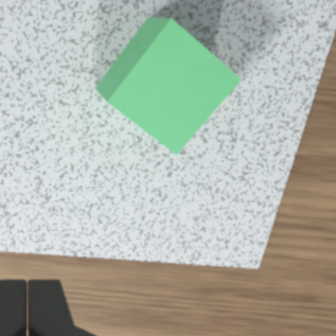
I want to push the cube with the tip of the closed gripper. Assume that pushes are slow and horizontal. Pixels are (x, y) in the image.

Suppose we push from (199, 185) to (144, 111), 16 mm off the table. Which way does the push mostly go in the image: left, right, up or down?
up

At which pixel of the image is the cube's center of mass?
(161, 84)

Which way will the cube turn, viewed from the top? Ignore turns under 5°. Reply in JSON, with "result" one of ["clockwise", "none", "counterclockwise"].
{"result": "clockwise"}
